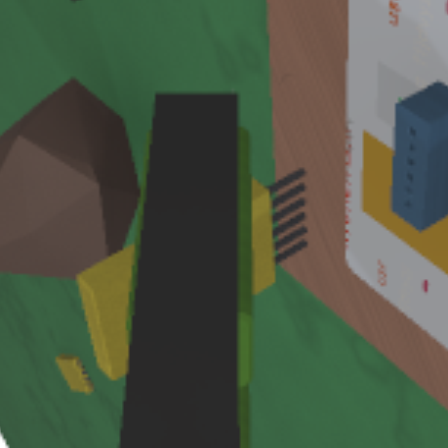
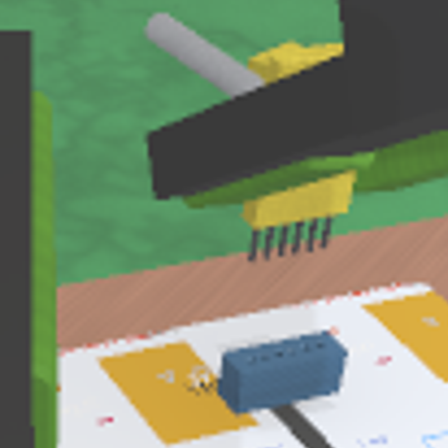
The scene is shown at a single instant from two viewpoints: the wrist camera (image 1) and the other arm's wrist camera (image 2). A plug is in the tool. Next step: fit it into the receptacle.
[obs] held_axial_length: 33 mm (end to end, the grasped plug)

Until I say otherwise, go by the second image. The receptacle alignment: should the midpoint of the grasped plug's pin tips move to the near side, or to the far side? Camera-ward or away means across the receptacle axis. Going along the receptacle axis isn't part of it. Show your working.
The second image: tip at [287, 254], receptacle at [285, 352]
The first image: tip at [304, 207], receptacle at [409, 169]
Let g be the gap along the axis, d the offset away from the second image's camera, and s the offset to the right in the second image
s ≈ -2.5 mm
In the second image it looks 14.6 mm out along the axis: 0.84 g + 0.54 d = 14.6
In the first image it looks -2.6 mm across the axis (down is positive): -1.0 d - 0.06 s = -2.6
Solving: g = 15.6 mm, d = 2.8 mm
=> Near side

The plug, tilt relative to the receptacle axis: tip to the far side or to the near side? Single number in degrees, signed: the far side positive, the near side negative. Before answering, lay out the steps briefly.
Tip at [287, 254]
30 mm back along its center line: [321, 71]
If it were straight, that would be at [321, 70]
The difference has a component of 0.9 px to the near side
At about 2.91 px/mm, that's 0.9 / 2.91 = 0.3 mm
Its back end leans asin(0.3 / 30) = 1° that way, so its tip points to the far side
=> 1

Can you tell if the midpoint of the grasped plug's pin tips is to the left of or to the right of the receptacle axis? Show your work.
Tip at [287, 254], receptacle at [285, 352]
Gap along the axis ≈ 15.6 mm
Pushed straight in, it lands at [271, 340]
Its miss has a component of 16.2 px left
Scale that way ≈ 6.47 px/mm
Offset = 16.2 / 6.47 = 2.5 mm
=> Left
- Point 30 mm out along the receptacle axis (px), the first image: [235, 270]
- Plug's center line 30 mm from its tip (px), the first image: [116, 317]
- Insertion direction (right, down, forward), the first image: [0.80, -0.45, 0.40]
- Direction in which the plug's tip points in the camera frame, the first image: [0.79, -0.46, 0.40]
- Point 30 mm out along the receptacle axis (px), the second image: [318, 181]
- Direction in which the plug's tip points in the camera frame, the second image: [-0.06, 0.80, 0.60]
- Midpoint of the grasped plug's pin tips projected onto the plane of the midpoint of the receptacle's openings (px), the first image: [390, 159]
